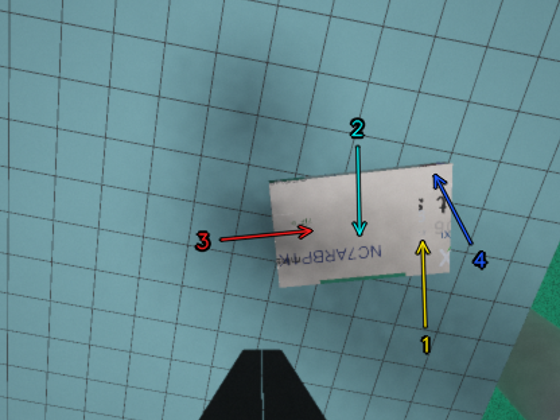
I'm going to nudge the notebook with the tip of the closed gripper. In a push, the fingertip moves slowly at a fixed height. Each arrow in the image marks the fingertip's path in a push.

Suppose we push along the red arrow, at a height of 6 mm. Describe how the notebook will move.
It slides along with almost no turn.
